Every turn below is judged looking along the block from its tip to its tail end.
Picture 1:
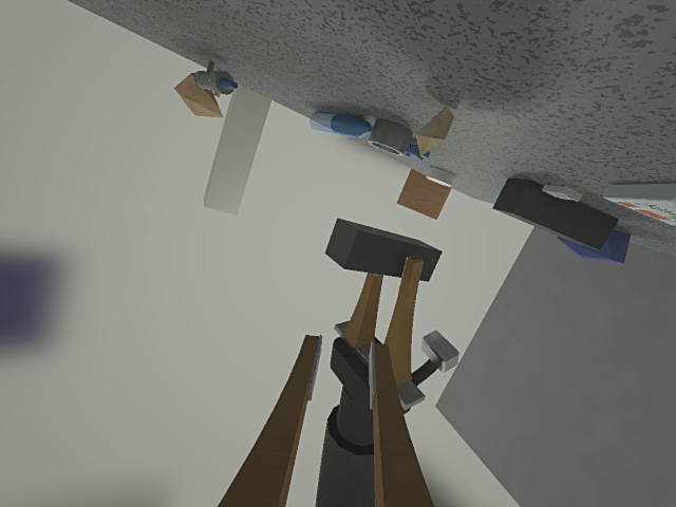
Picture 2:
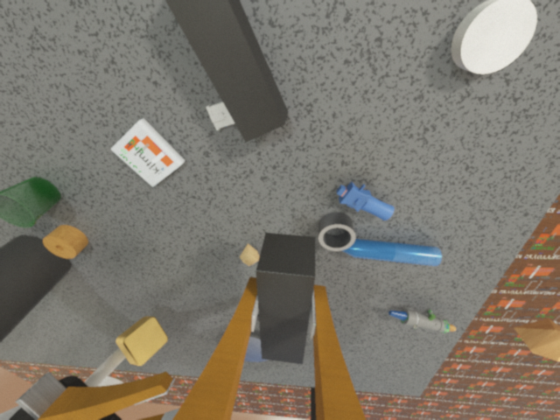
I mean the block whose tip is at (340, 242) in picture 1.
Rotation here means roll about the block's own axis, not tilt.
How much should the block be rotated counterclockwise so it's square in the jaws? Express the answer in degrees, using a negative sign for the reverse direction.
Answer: -0.9
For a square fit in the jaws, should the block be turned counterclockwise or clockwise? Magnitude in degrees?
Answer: 0.9° clockwise
